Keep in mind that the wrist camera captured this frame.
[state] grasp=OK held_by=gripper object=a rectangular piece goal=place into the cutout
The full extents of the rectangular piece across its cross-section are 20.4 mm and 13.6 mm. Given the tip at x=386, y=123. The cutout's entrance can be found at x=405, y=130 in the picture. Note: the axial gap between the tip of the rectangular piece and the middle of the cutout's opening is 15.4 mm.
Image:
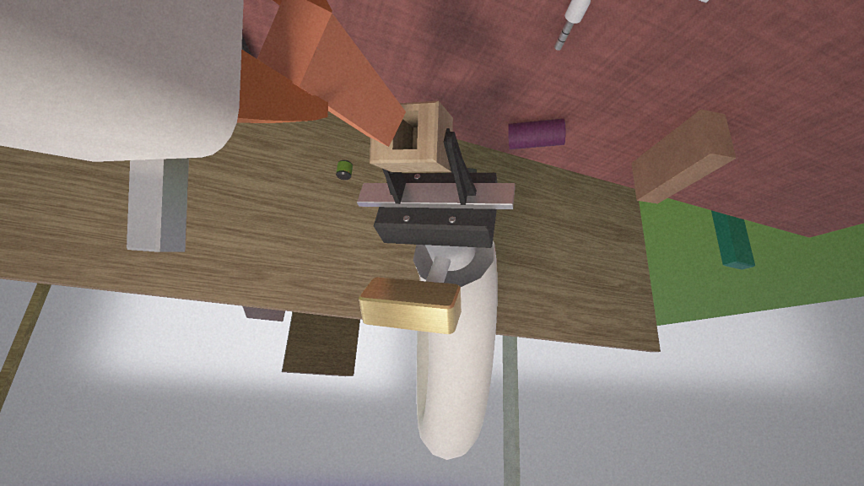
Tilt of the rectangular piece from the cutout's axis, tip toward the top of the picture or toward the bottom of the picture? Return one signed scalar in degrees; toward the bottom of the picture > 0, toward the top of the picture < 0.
-4
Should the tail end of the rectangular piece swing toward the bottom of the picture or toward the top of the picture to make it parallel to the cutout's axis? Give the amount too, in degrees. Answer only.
Up, 4°
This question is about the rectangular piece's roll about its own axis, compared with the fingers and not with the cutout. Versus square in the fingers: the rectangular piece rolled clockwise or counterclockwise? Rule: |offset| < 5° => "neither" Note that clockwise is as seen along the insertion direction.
Clockwise
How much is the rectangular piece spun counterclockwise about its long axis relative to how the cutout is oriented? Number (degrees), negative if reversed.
-26
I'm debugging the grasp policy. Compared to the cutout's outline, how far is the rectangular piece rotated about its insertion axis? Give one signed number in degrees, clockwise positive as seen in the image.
26°
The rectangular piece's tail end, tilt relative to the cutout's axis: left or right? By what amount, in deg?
Right, 10°
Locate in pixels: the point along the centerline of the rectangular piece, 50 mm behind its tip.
x=358, y=98
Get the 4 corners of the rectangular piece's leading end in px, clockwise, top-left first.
x=383, y=100, x=406, y=111, x=388, y=147, x=366, y=135
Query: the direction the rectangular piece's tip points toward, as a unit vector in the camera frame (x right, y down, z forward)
[0.11, -0.09, 0.99]
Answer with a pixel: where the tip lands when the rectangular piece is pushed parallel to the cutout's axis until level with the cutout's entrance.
x=396, y=131
